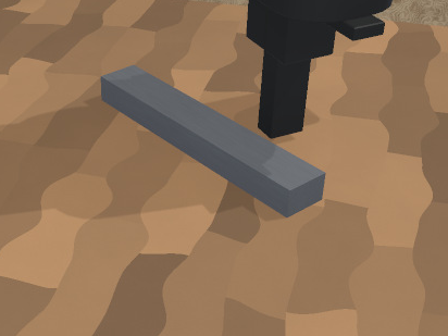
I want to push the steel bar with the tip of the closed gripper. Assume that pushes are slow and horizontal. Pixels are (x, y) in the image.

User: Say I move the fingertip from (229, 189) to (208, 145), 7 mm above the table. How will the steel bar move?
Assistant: It slides, and turns counterclockwise by about 15° (seen from above).
